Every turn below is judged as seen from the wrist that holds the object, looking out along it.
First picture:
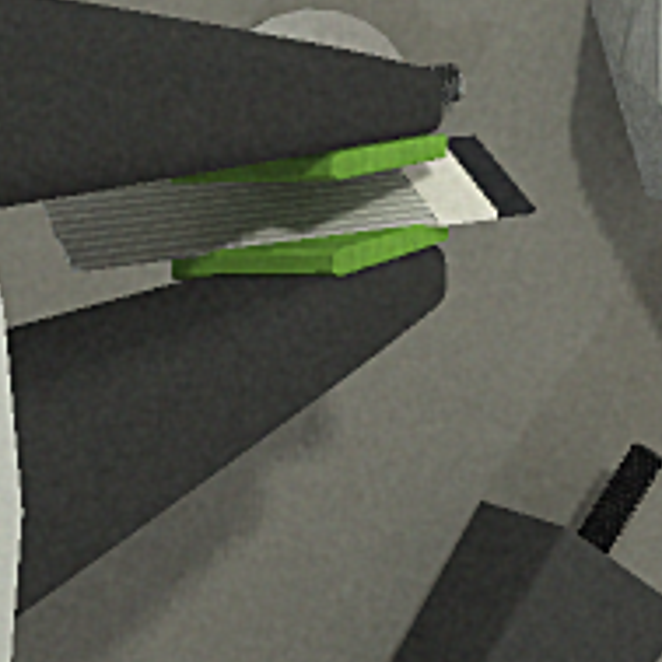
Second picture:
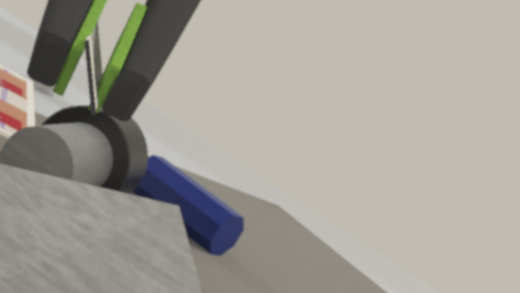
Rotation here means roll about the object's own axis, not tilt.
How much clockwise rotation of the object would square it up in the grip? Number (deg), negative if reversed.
-30
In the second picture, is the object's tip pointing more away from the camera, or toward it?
toward
